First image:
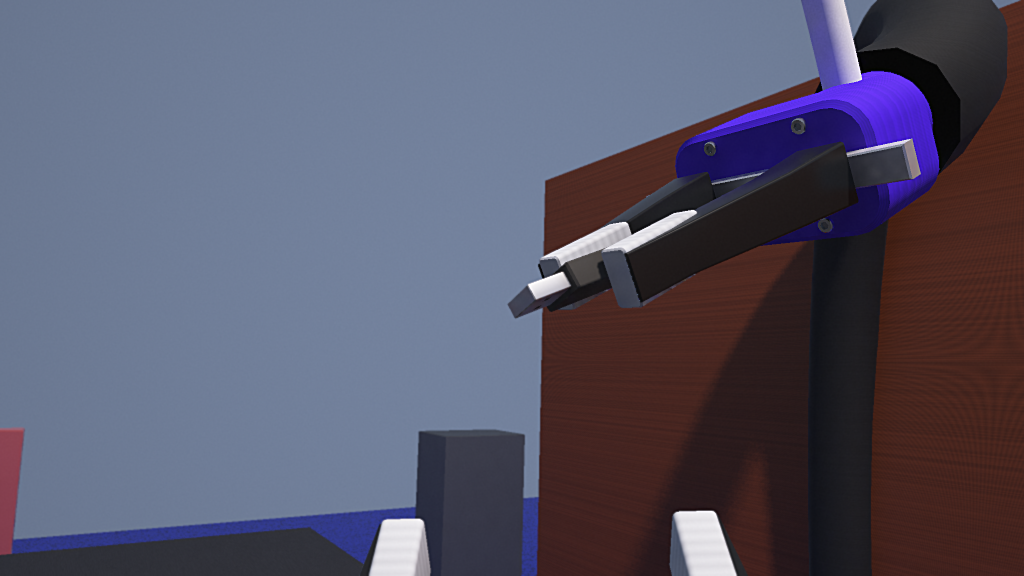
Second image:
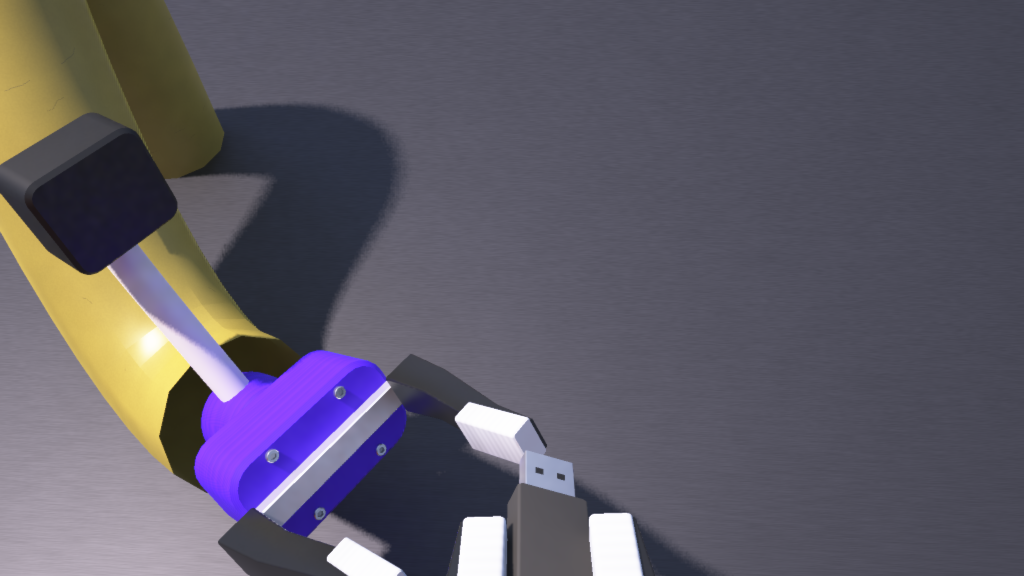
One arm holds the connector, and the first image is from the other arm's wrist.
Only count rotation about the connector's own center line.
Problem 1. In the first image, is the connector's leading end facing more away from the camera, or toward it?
Toward
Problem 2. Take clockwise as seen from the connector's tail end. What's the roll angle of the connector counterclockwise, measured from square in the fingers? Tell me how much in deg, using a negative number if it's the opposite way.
-23
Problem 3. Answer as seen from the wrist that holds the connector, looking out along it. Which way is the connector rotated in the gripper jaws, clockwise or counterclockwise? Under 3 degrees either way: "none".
Clockwise
